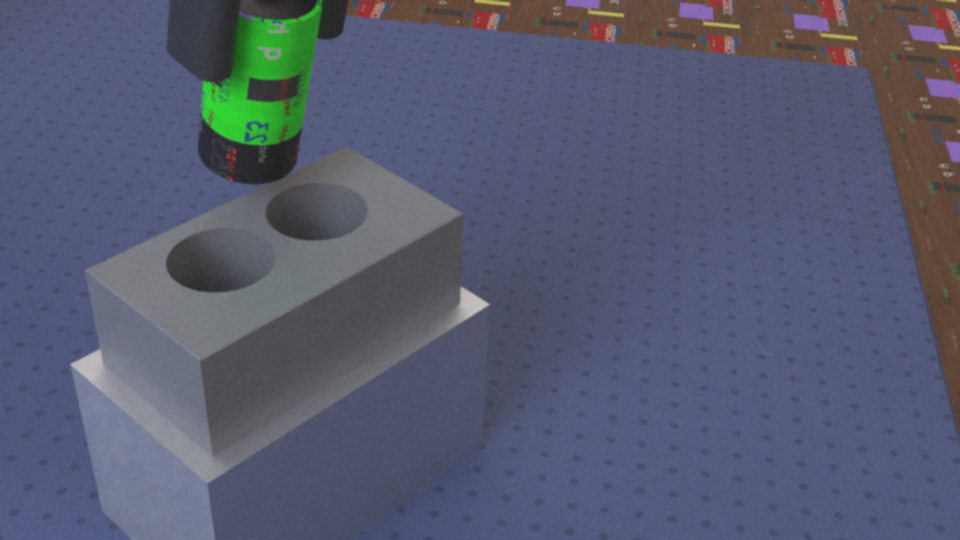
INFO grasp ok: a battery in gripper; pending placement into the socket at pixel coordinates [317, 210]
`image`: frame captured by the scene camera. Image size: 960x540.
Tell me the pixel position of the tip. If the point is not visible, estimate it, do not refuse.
(247, 153)

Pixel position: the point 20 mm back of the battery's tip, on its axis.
(255, 92)

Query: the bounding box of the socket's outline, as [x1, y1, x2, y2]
[265, 183, 367, 240]

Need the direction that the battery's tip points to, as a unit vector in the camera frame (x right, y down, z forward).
[-0.23, 0.71, 0.67]

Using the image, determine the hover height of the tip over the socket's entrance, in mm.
9.7

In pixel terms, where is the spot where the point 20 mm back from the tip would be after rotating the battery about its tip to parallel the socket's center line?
(241, 86)

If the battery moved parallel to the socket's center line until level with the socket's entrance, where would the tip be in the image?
(250, 183)

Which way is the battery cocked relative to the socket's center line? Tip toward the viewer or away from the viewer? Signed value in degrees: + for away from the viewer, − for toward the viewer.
8

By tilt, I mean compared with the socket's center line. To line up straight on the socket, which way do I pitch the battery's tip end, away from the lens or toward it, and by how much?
Toward the lens, 8°

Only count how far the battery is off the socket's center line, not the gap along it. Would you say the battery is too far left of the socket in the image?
Yes

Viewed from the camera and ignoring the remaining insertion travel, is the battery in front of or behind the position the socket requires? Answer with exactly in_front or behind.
behind

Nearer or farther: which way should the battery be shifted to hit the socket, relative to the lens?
Nearer

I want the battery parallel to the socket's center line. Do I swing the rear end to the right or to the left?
left

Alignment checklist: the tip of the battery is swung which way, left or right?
left

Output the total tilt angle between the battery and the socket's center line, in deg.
12
